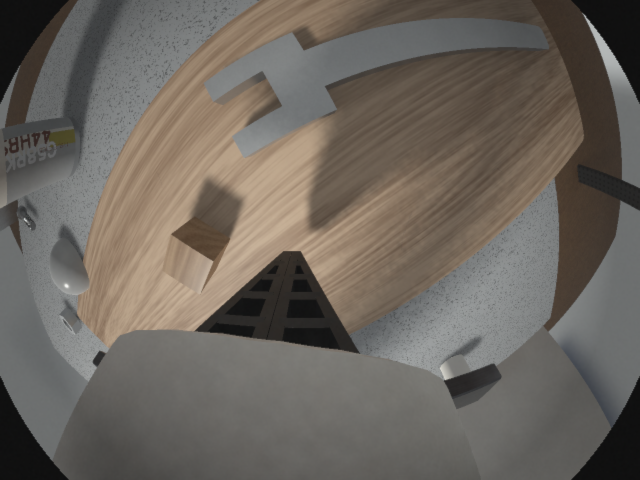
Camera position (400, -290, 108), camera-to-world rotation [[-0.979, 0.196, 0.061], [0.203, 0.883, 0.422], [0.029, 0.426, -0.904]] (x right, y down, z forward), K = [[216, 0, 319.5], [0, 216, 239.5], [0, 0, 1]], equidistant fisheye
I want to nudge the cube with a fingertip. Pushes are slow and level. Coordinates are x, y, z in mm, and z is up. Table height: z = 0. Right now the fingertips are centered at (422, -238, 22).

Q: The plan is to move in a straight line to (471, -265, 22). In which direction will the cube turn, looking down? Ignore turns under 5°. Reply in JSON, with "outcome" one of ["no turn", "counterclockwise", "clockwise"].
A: {"outcome": "counterclockwise"}

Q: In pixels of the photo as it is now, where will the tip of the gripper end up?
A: (185, 237)
